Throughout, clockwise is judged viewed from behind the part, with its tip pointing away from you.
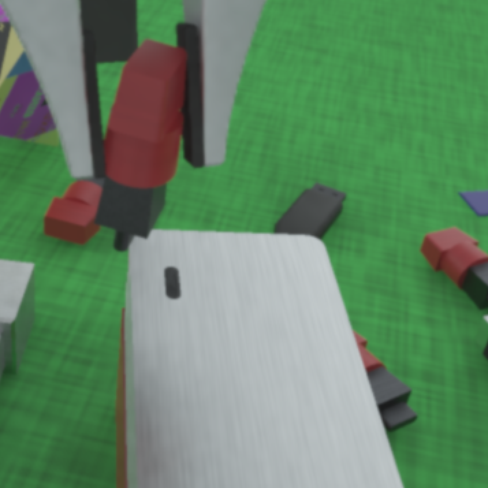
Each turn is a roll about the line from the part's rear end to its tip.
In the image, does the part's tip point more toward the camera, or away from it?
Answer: away
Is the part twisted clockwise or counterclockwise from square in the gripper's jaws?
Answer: clockwise
